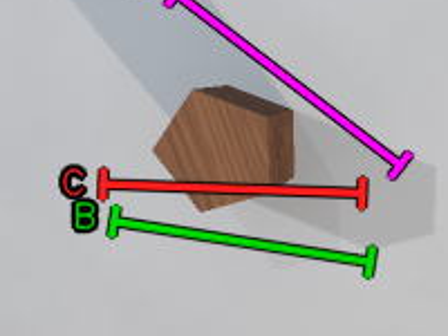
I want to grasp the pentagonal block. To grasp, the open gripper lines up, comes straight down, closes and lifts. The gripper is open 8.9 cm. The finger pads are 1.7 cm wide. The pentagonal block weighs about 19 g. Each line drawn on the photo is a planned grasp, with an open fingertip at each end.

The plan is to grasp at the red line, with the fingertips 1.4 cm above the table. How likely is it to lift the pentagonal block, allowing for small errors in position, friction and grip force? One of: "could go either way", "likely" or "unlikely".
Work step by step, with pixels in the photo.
Open fingertips: [103, 184] and [362, 193]
Way in: clear.
The fingers overlap it by 1.8 cm from their tips.
Width at the pads: 3.1 cm
Once gripped, the pads press on it about 20° from head-on.
Weight: about 19 g
Center of mass: [233, 147], 1.3 cm horizontally from the middle of where it's gripped
The pads can hold that.
Answer: likely
